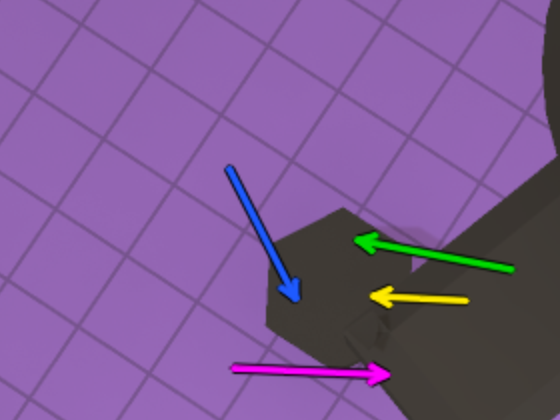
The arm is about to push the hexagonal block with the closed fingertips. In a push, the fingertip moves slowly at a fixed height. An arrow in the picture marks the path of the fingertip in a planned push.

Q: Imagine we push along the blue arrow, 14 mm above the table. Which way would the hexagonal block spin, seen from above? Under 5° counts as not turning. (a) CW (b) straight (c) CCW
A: c
